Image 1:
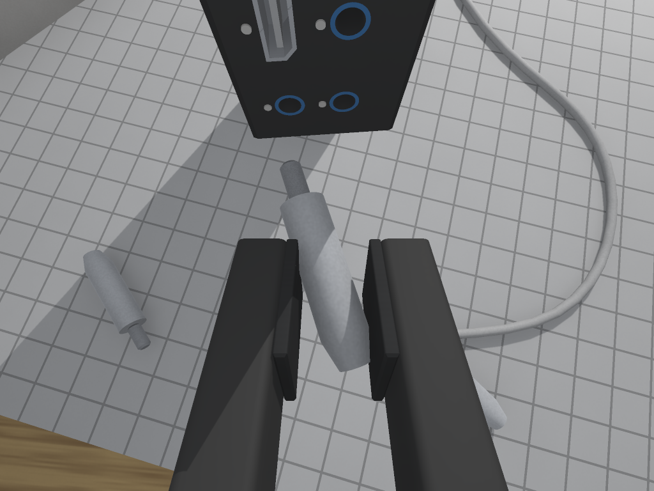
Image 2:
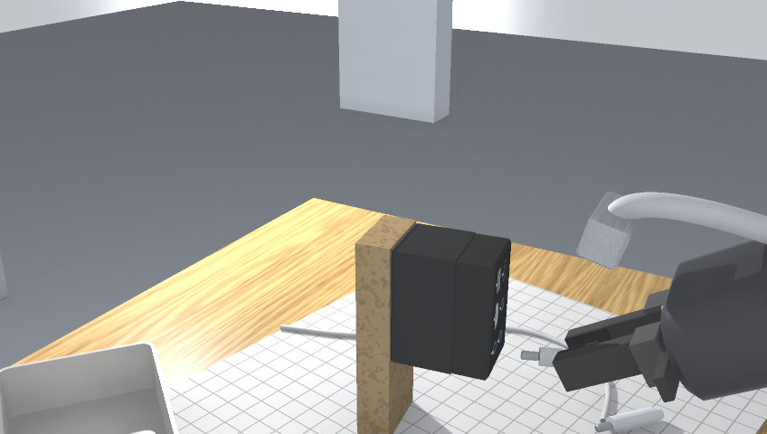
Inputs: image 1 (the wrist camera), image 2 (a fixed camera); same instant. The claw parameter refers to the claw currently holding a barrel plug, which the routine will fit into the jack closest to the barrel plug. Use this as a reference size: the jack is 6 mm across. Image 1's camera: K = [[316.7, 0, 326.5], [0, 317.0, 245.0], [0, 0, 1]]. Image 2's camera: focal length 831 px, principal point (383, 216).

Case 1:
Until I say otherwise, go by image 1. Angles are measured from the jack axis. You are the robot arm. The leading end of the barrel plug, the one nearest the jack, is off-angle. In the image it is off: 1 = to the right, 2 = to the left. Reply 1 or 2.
2
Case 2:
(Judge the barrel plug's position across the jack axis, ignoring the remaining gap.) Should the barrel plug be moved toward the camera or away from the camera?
toward the camera
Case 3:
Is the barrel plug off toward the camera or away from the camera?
away from the camera
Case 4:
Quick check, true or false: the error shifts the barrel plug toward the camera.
False
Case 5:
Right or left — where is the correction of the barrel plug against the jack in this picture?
Right
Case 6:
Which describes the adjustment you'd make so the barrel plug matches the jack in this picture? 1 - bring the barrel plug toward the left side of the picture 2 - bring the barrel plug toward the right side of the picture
2
